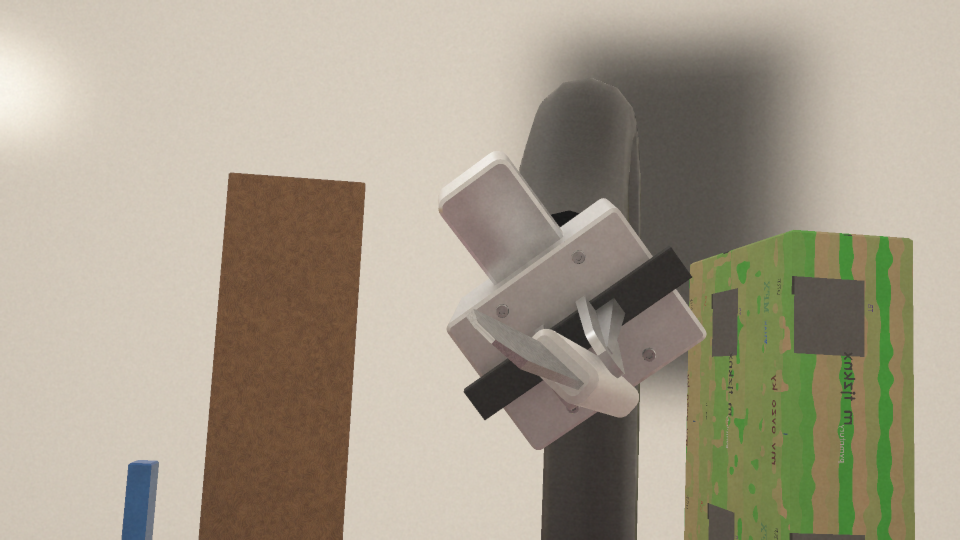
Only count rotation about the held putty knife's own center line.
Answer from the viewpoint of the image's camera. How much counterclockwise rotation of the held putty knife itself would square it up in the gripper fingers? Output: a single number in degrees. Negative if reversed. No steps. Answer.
-13
